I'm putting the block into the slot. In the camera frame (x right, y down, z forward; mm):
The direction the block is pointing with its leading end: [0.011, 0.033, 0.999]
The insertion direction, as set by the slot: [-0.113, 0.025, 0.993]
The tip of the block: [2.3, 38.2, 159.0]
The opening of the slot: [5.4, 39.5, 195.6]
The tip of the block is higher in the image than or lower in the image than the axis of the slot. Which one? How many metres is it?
higher, 0.0004 m

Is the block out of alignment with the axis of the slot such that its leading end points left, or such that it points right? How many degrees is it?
right, 7 degrees

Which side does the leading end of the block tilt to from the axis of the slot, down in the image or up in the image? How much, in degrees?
0 degrees

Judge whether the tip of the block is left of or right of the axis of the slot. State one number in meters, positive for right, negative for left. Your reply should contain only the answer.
-0.0072
